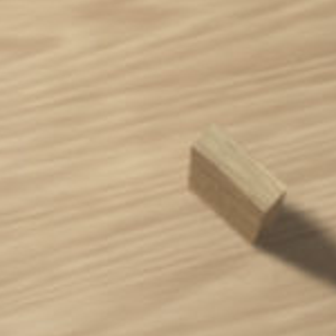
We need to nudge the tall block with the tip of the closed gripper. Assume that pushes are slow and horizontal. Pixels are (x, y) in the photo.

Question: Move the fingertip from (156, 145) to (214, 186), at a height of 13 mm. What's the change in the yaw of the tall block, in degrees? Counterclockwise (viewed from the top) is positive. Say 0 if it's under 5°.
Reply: 0
